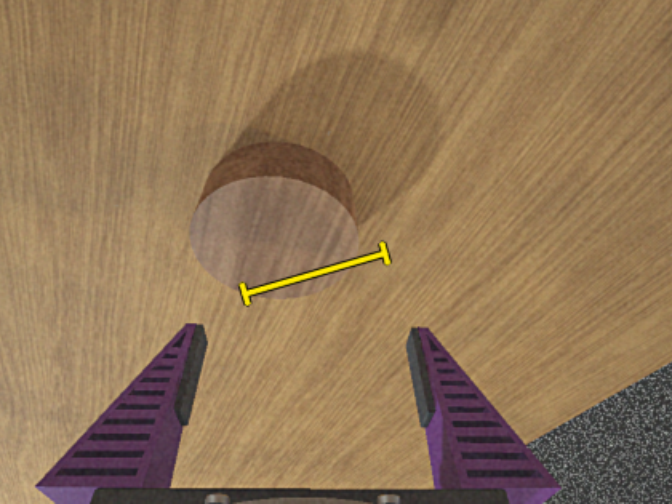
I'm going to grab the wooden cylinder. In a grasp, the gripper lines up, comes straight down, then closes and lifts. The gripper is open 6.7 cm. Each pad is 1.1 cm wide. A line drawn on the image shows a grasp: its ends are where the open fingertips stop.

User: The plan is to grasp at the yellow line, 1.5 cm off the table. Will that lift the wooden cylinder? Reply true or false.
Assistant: false
